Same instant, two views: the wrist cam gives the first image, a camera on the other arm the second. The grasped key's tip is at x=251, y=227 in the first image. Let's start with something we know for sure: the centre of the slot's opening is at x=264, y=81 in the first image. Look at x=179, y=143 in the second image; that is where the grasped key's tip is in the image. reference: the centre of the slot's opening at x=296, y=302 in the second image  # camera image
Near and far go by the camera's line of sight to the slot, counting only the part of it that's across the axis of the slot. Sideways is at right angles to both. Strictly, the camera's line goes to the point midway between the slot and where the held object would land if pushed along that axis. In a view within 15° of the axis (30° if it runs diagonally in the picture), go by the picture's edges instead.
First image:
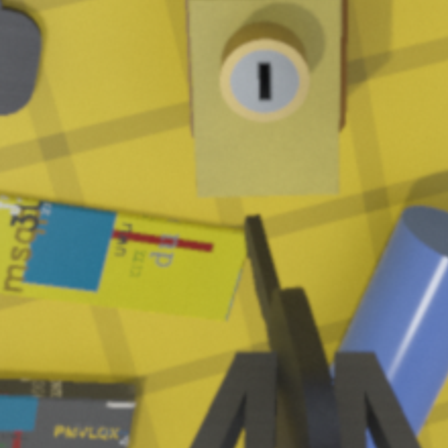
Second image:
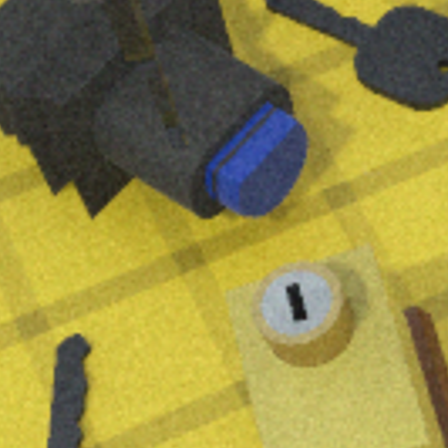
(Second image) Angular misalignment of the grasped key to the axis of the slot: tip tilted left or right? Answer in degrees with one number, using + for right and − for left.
-7

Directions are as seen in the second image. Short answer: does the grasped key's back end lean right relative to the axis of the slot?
Yes

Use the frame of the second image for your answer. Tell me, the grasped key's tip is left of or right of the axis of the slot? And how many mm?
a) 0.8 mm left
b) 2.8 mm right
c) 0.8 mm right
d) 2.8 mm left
d

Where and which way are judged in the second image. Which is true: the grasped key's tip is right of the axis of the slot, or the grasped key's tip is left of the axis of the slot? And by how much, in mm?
Left, 2.8 mm
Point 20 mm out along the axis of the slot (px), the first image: x=266, y=124
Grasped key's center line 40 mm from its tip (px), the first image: x=296, y=400
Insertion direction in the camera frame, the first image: [-0.05, -0.35, 0.94]
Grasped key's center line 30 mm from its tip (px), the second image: x=131, y=14
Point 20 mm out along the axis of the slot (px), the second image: x=266, y=251
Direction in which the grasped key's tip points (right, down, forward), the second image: [0.00, 0.43, 0.91]
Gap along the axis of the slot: 56.3 mm
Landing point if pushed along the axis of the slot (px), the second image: x=281, y=306
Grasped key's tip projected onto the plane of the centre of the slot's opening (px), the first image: x=249, y=80

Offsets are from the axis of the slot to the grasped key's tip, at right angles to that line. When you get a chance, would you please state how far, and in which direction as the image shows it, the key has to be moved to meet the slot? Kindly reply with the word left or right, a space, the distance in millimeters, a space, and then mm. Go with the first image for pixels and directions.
right 3.0 mm
